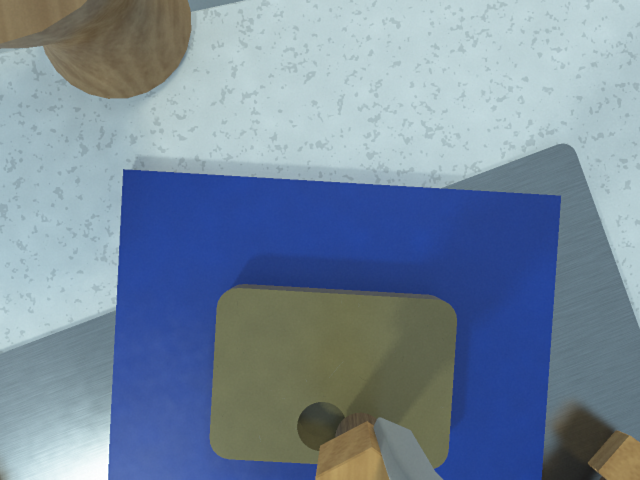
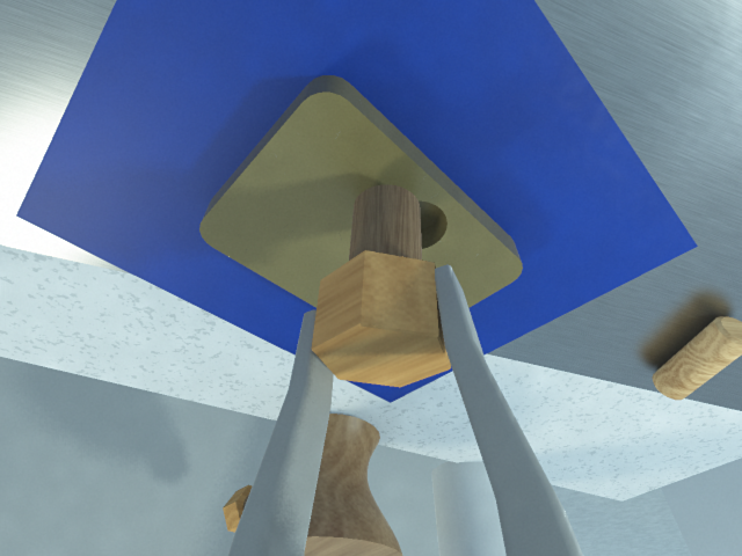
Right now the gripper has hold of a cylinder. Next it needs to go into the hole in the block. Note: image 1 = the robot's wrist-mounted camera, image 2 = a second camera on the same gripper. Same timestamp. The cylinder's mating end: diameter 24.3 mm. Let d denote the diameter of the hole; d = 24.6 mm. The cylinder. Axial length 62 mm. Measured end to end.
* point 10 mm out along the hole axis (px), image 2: (418, 242)
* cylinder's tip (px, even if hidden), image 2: (386, 206)
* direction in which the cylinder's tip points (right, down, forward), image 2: [0.04, -0.81, 0.59]
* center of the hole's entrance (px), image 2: (416, 226)
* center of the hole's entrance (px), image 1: (321, 426)

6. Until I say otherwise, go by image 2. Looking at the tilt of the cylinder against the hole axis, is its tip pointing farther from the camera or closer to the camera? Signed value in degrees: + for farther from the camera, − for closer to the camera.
-8
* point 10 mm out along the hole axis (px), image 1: (322, 437)
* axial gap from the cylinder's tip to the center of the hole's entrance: 6 mm
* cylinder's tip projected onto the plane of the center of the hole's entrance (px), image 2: (386, 197)
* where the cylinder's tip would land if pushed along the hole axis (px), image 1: (359, 431)
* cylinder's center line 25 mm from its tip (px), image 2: (385, 259)
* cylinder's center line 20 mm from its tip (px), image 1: (362, 456)
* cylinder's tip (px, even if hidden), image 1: (360, 437)

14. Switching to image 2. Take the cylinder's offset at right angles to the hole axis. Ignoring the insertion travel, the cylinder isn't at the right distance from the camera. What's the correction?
Move it farther from the camera.

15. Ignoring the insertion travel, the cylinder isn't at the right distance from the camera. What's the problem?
It's too close to the camera.

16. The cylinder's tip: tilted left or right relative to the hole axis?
right
